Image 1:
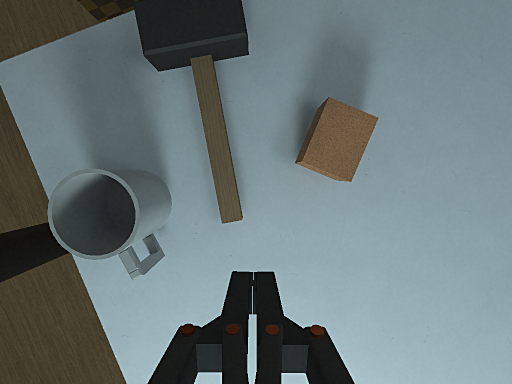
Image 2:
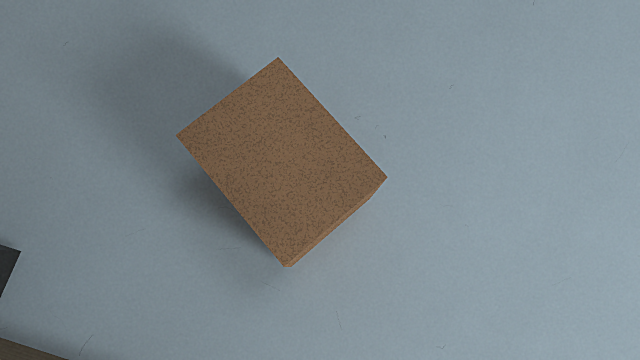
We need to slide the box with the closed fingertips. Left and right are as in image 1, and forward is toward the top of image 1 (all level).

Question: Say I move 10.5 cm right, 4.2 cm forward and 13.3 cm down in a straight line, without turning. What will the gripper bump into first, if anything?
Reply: Nothing
